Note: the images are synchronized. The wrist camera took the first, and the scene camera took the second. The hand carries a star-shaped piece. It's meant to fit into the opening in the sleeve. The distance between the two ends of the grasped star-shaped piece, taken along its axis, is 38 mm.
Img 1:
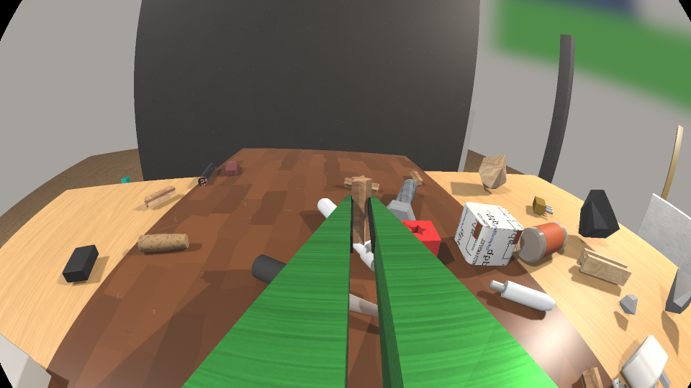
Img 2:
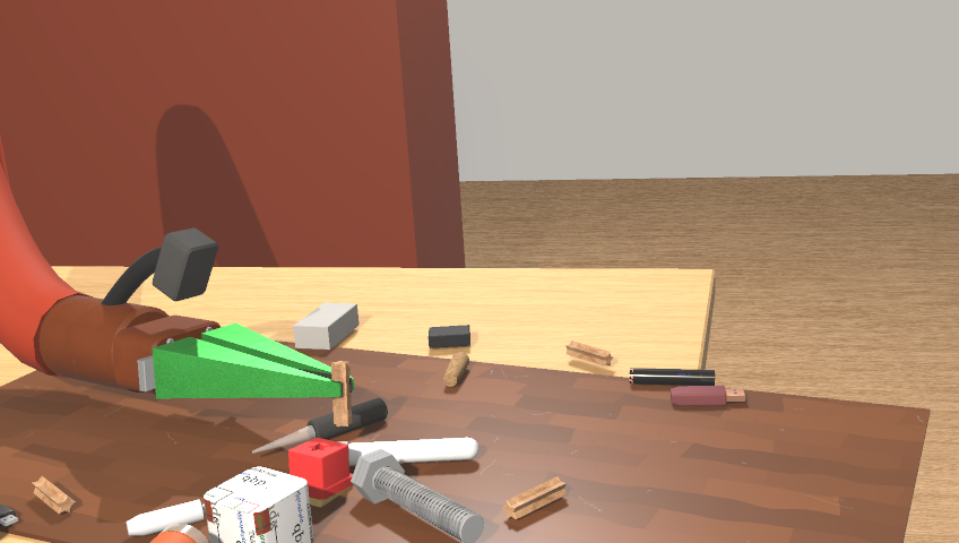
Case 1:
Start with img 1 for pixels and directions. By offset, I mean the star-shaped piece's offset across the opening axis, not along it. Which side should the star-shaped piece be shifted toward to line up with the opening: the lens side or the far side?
the far side

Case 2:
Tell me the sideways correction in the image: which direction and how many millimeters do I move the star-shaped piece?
Right, 34 mm

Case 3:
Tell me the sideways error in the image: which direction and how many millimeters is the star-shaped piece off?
Left, 34 mm

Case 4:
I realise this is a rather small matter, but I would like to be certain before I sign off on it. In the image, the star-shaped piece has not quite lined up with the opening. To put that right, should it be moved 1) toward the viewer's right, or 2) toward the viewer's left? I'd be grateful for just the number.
1
